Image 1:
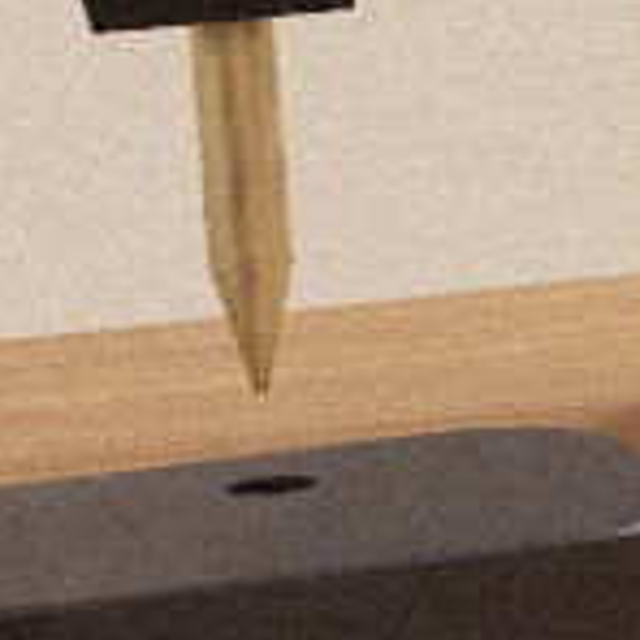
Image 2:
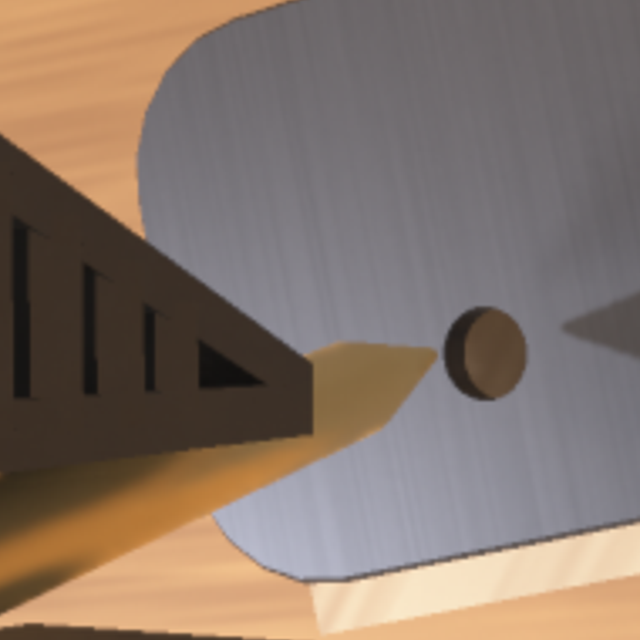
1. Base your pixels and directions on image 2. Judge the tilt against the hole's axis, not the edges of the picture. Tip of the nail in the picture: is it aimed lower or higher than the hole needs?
higher

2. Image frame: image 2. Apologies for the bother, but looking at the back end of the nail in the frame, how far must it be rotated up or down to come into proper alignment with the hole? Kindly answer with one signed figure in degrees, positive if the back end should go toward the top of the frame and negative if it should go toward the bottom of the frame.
+13°

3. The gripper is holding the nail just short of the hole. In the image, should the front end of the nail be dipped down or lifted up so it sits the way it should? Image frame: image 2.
down
